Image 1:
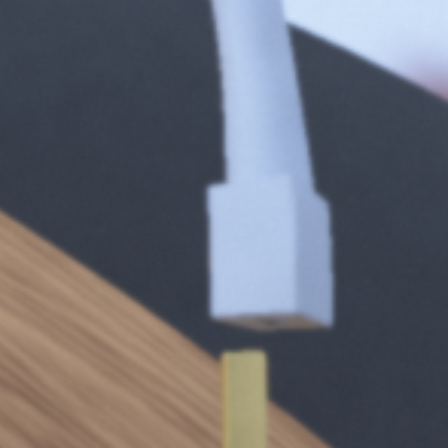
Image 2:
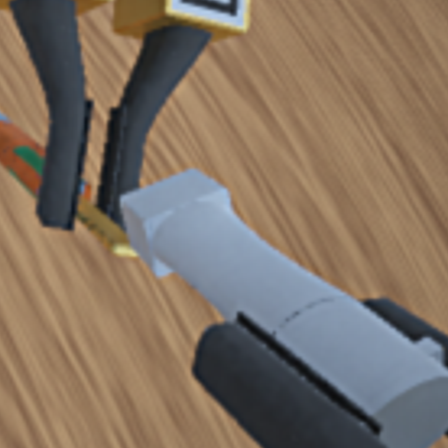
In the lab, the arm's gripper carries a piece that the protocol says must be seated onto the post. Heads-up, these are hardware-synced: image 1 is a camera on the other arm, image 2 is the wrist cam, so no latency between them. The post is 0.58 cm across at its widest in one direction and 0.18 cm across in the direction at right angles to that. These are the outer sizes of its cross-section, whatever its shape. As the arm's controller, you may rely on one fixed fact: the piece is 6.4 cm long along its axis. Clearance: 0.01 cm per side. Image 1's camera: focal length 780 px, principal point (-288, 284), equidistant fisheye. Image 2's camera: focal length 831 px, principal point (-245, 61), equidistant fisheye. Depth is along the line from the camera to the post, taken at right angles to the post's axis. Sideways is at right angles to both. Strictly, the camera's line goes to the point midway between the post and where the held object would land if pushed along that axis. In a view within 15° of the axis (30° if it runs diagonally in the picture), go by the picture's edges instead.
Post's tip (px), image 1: (243, 352)
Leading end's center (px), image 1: (274, 323)
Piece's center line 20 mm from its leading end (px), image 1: (263, 113)
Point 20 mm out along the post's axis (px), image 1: (225, 157)
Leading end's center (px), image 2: (163, 208)
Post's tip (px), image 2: (129, 252)
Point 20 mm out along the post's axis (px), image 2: (185, 304)
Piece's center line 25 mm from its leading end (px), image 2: (231, 266)
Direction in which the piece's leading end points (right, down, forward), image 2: [0.12, -0.11, 0.99]
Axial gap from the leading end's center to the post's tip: 2 mm
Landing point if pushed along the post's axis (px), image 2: (156, 203)
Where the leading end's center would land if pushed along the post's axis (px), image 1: (276, 349)
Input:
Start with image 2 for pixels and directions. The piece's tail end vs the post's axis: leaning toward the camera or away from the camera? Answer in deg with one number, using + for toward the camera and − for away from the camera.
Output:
5
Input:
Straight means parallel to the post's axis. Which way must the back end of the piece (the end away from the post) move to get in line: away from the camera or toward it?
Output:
Away from the camera
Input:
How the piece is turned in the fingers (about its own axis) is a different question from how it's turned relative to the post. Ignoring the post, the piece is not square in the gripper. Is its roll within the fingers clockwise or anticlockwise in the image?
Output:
Anticlockwise
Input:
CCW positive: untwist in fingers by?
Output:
-20°
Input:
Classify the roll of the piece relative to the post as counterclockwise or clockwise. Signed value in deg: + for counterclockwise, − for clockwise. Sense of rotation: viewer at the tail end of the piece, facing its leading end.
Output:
31
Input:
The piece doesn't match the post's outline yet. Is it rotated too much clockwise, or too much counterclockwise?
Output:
It's rotated too much counterclockwise.
